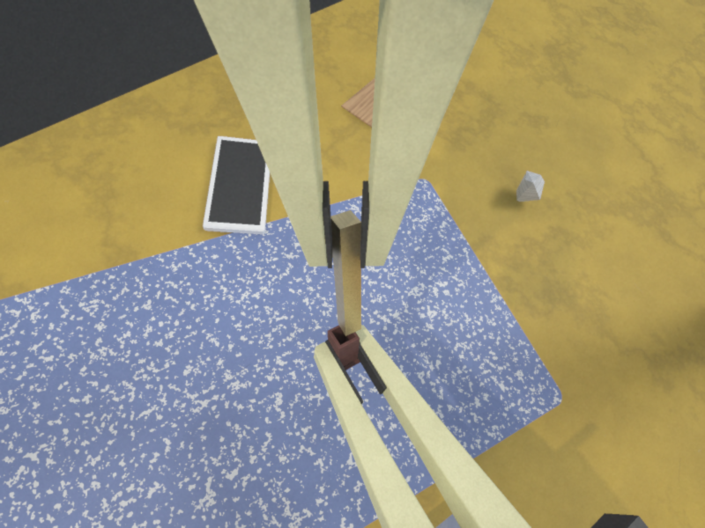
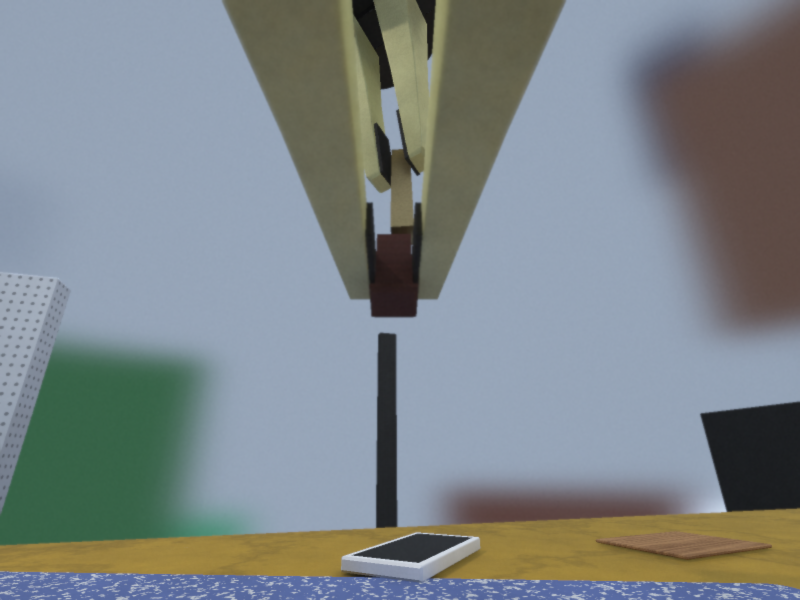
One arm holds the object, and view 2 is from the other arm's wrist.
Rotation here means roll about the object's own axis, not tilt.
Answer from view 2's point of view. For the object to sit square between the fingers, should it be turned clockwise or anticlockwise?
Anticlockwise
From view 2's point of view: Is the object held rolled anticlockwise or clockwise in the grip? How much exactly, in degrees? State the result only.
Clockwise, 26°
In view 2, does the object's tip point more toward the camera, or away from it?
Toward
